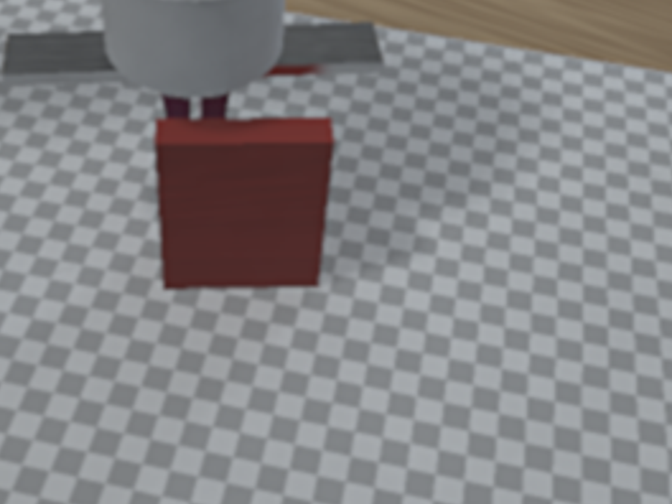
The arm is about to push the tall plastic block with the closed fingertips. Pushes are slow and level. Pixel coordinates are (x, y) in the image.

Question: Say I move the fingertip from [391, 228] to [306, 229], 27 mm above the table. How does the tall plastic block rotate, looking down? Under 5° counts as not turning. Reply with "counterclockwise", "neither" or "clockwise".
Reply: neither
